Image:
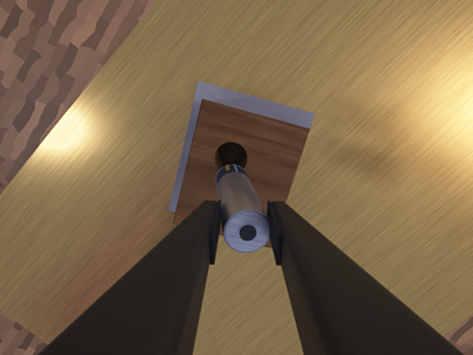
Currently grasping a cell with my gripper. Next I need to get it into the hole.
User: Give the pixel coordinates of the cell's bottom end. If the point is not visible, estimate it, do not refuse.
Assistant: [231, 179]
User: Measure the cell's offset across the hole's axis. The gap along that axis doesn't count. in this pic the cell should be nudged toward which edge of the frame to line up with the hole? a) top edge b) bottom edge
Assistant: a
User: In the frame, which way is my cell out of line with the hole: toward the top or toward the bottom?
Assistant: bottom
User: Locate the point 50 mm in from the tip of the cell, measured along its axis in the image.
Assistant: [241, 212]
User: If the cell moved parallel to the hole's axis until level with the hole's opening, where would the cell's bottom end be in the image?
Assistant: [232, 175]
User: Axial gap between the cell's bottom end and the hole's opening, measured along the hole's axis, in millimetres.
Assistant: Hard to tell from nearly end-on: probably 0 to 21 mm. A look from the side would settle it.
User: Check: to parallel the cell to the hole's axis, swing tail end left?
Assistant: yes
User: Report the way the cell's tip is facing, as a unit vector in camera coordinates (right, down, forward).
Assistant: [-0.11, -0.31, 0.94]
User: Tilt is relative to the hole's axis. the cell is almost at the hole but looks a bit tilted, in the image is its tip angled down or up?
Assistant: its tip is angled up.
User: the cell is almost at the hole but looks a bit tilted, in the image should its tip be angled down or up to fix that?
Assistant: its tip should be angled down.
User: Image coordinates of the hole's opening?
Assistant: [231, 158]
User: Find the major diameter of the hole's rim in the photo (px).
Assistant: 33 px
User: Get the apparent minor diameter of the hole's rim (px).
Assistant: 32 px
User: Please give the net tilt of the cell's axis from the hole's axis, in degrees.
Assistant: 9 degrees
